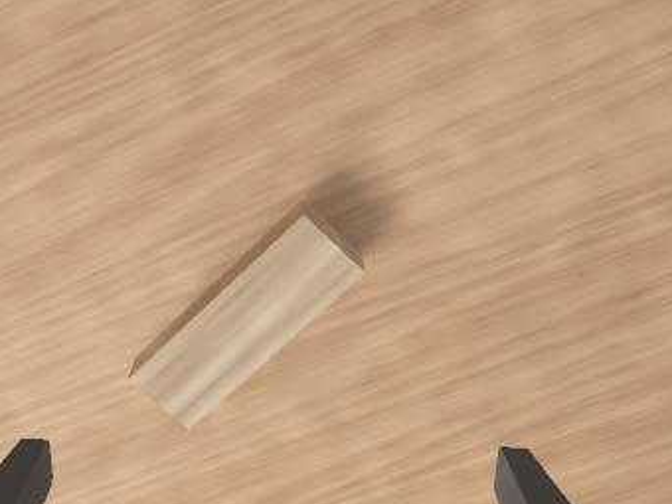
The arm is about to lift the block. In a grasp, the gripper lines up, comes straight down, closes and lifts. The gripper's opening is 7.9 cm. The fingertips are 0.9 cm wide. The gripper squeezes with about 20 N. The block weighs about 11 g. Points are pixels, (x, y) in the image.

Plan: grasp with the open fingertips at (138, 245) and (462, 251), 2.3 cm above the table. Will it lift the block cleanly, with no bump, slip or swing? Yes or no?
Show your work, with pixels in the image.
Way in: clear.
Between the pads: nothing. They close 1.1 cm short of it.
Answer: No
